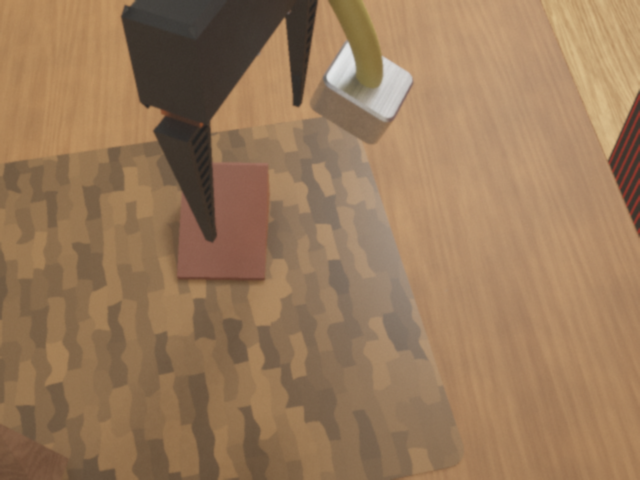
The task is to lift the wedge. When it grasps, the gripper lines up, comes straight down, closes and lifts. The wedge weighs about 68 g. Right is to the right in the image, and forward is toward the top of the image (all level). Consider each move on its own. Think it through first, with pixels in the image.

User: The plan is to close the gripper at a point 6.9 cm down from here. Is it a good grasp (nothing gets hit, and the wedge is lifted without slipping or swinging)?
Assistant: Open fingertips: [223, 301] and [296, 178]
Their height above the table: 1.3 cm
Way in: clear.
The fingers overlap it by 0.5 cm from their tips.
They meet a corner or a slope.
That's too steep for friction to hold.
Answer: No.

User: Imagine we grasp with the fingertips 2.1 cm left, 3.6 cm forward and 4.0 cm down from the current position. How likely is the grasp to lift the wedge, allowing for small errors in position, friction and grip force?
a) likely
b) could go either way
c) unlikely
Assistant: Open fingertips: [191, 226] and [266, 110]
Their height above the table: 4.2 cm
Way in: clear.
Between the pads: nothing. They close 0.9 cm short of it.
Answer: c
